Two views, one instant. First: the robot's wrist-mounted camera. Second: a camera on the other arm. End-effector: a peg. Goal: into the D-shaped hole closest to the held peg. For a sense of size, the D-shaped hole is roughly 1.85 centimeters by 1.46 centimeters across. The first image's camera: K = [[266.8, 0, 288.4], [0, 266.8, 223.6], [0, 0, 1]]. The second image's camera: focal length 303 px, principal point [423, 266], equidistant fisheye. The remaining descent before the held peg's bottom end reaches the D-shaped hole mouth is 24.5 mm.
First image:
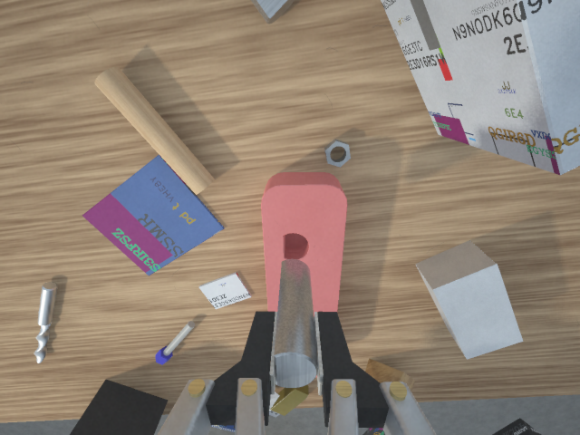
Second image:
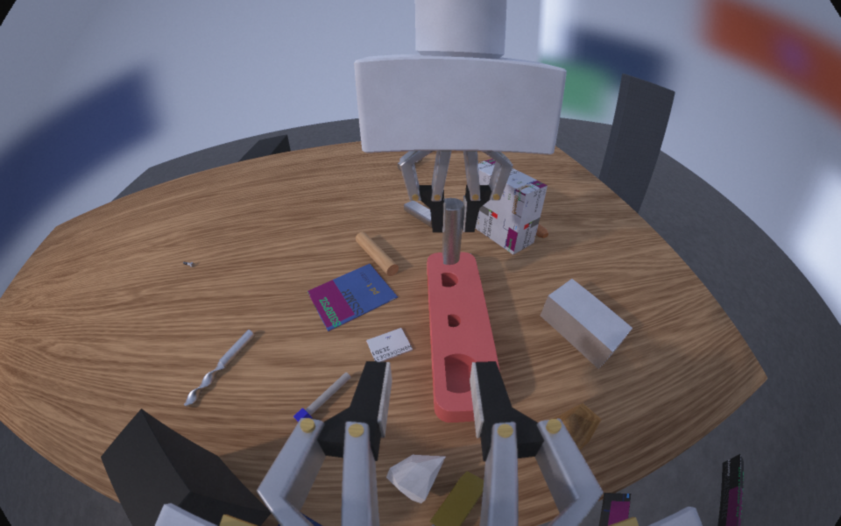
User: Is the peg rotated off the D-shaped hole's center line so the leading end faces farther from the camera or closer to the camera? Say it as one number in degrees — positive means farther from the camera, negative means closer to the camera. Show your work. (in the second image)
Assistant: Leading end at [448, 258]
50 mm back along its center line: [451, 206]
If it were straight, that would be at [451, 206]
The difference has a component of 0.0 px closer to the camera
At about 0.69 px/mm, that's 0.0 / 0.69 = 0.0 mm
Its back end leans asin(0.0 / 50) = 0° that way
Answer: 0
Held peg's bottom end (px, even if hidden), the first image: [292, 273]
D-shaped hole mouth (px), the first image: [293, 247]
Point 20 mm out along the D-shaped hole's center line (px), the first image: [292, 267]
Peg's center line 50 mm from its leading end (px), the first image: [290, 365]
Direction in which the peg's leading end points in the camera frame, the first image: [0.02, -0.46, 0.89]
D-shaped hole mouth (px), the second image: [447, 279]
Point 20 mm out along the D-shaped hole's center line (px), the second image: [448, 262]
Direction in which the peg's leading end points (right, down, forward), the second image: [0.01, 0.74, 0.67]
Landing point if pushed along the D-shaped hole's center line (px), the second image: [447, 279]
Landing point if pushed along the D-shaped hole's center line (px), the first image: [292, 247]
